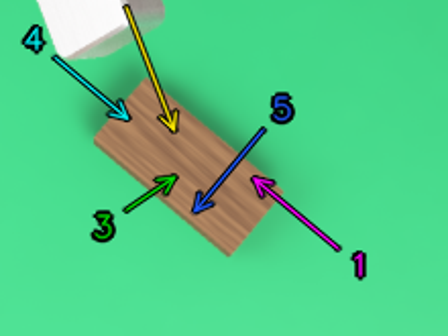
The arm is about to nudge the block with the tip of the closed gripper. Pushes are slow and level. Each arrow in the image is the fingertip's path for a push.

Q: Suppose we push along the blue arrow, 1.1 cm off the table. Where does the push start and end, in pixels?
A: From (263, 129) to (195, 211)

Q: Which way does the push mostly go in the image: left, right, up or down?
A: down

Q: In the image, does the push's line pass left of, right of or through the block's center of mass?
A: Right of it

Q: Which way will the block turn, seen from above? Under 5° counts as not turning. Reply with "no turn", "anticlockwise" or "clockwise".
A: clockwise
